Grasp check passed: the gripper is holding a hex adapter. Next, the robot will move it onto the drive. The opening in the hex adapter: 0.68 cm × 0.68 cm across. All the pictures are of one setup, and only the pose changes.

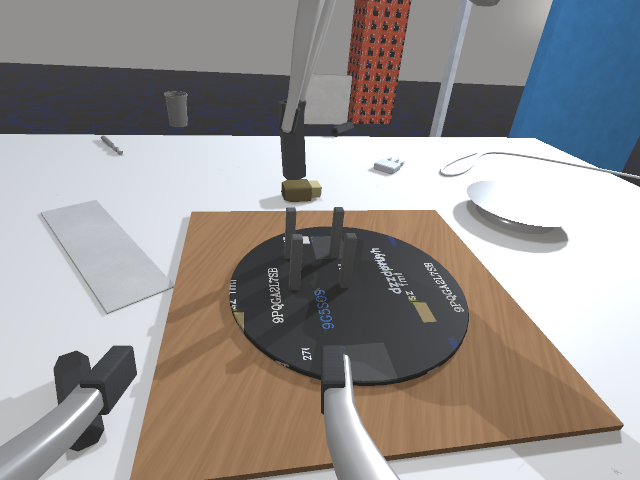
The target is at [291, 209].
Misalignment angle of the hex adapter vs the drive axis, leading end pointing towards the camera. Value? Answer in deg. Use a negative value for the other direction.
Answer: 1
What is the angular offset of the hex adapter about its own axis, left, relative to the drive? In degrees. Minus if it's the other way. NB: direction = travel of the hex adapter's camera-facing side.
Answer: -13
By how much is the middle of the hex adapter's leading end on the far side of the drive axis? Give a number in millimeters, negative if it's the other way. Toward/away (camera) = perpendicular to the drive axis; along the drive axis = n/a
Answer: -4.4
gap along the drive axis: 25.1 mm

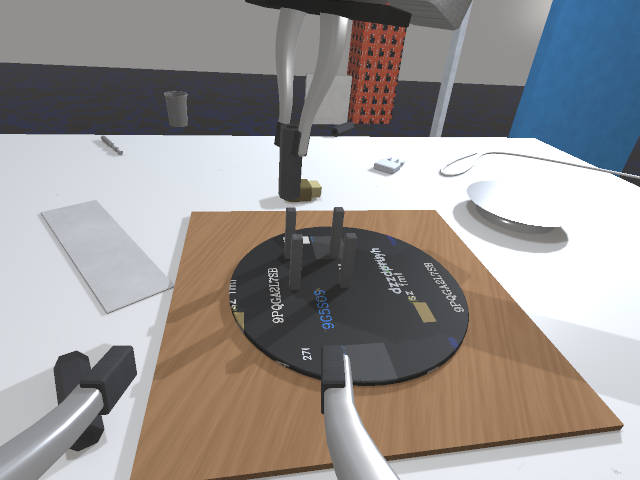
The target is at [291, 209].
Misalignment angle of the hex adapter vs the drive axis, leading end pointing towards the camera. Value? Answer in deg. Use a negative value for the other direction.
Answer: 1
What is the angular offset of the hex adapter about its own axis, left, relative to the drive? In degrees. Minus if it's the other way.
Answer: -6
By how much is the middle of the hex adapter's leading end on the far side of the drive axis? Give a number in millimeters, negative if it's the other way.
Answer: -0.1
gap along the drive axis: 9.6 mm

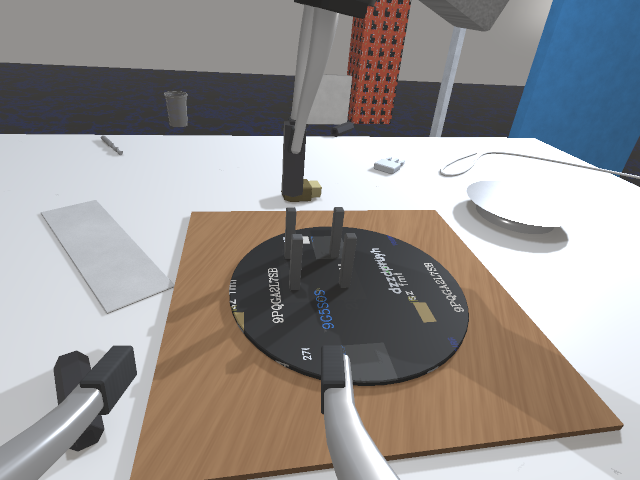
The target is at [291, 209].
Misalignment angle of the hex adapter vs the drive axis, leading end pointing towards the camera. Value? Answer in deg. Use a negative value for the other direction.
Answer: 0
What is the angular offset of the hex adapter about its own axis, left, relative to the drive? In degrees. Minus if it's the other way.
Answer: 0
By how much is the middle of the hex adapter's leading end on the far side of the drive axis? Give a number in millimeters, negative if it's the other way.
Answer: 0.0
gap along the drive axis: 12.0 mm

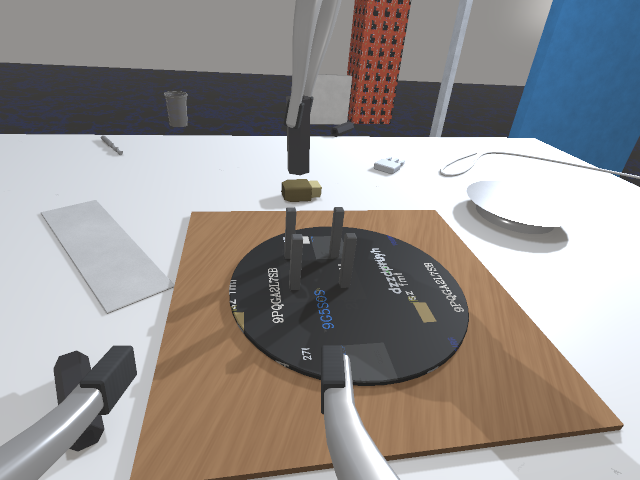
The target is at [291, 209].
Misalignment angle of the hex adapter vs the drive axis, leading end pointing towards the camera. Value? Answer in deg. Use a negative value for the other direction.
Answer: 0
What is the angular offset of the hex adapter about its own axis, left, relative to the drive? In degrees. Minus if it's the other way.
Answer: -2
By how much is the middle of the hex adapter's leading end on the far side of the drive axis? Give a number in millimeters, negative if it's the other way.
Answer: 0.5
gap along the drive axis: 26.7 mm

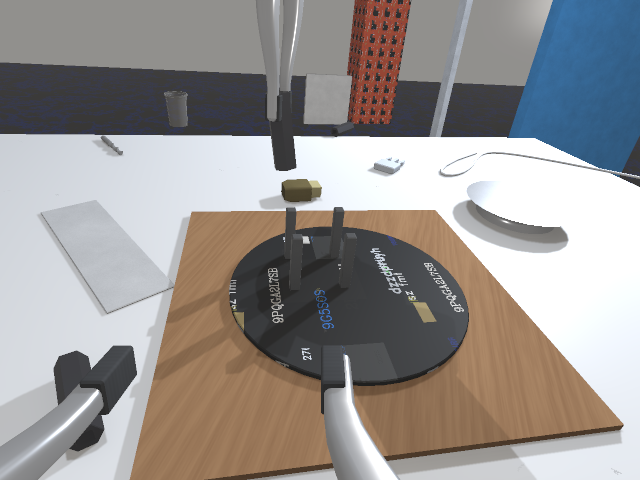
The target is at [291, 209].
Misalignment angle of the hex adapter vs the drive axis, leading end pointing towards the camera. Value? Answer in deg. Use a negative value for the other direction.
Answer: 6
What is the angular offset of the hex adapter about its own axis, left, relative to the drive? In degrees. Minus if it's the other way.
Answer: -4
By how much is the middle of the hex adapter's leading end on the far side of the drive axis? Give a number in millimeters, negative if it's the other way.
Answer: -0.1
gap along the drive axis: 28.6 mm

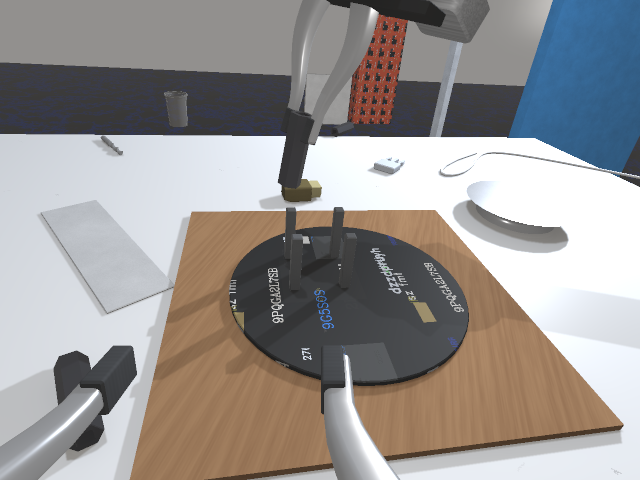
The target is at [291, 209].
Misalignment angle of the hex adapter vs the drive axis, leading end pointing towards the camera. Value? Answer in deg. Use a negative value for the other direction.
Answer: 2
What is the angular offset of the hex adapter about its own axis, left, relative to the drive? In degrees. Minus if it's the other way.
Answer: -32
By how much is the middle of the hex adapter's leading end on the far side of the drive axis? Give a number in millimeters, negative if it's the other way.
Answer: -0.7
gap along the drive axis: 17.9 mm

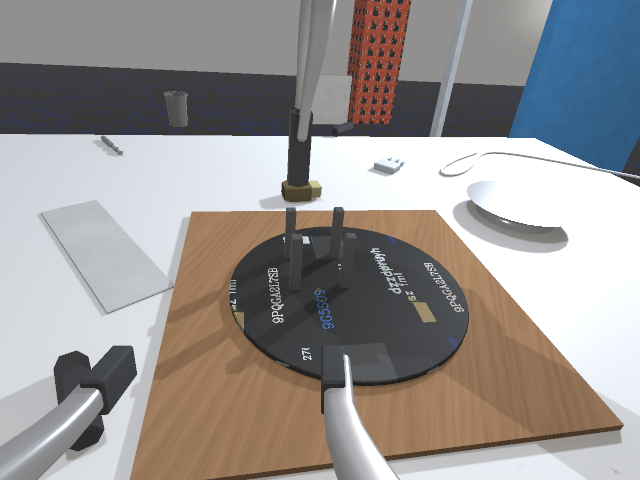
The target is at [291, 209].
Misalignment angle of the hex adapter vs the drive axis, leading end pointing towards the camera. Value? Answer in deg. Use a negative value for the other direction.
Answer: 0
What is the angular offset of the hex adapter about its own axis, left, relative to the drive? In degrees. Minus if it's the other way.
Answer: 0
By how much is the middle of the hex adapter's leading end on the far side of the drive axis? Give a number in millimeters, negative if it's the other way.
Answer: -1.0
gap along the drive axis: 19.3 mm

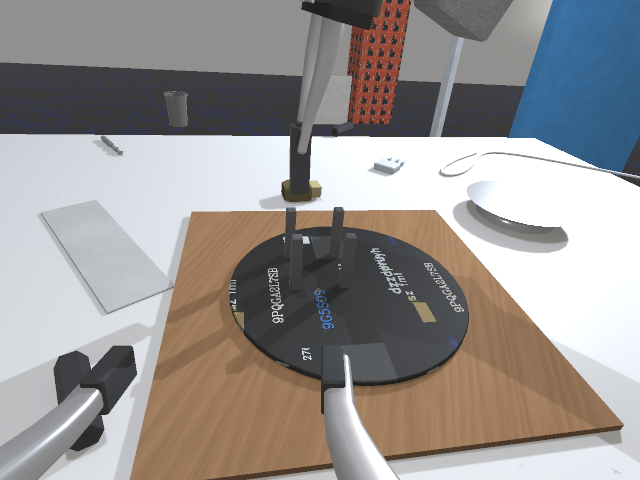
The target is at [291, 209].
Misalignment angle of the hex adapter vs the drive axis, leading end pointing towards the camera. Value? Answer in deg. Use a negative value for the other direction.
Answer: 0
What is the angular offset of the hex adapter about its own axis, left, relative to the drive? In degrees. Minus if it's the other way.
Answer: 0
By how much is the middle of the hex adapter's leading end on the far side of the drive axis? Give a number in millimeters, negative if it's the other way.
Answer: 11.4
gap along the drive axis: 8.0 mm
